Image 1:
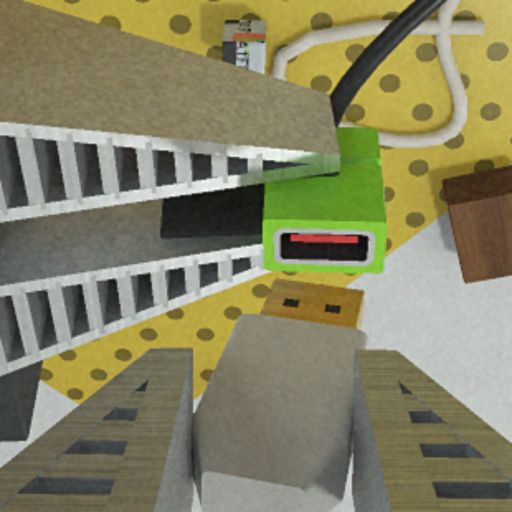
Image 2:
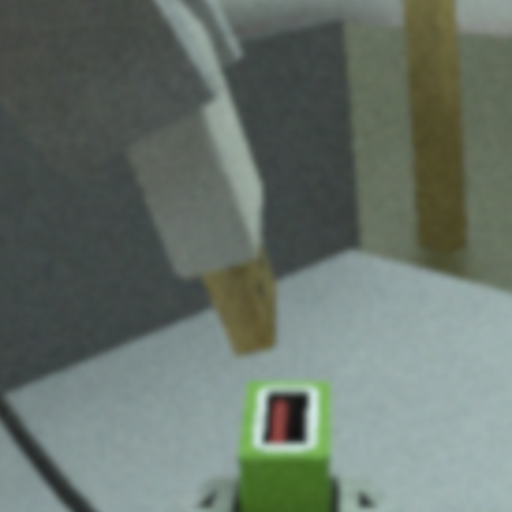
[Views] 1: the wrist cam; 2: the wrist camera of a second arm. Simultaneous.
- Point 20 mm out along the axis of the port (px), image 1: [325, 357]
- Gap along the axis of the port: 12.7 mm
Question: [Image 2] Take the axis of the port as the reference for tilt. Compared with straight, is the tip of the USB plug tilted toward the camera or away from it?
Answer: The tip is tilted 10° away from the camera.
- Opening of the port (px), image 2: [286, 416]
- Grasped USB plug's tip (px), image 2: [257, 321]
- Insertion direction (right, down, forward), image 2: [0.01, 0.95, 0.32]
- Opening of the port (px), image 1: [324, 247]
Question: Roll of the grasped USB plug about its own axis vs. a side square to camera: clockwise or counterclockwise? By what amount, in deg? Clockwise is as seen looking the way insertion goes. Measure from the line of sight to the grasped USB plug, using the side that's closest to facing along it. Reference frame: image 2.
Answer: Clockwise, 14°
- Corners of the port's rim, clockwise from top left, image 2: [266, 390], [309, 390], [308, 445], [261, 445]
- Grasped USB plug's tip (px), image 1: [318, 298]
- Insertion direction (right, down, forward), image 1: [0.05, -0.56, 0.82]
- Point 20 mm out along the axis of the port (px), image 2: [282, 257]
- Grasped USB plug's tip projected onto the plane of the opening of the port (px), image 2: [261, 420]
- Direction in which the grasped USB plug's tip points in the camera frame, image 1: [0.23, -0.31, 0.92]
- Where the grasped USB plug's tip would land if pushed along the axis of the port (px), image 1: [318, 231]
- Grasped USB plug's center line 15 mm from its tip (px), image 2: [213, 208]
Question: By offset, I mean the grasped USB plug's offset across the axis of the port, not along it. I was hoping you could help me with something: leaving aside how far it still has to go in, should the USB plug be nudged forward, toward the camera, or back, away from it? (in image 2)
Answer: back
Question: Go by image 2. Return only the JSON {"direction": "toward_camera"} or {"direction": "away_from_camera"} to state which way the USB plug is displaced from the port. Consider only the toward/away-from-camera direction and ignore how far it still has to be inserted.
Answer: {"direction": "toward_camera"}
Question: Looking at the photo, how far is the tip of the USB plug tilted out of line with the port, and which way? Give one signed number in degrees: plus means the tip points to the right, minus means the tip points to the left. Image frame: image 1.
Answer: 10°
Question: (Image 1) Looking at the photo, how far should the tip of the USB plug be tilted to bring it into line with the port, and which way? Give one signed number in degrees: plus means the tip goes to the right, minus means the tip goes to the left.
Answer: -10°
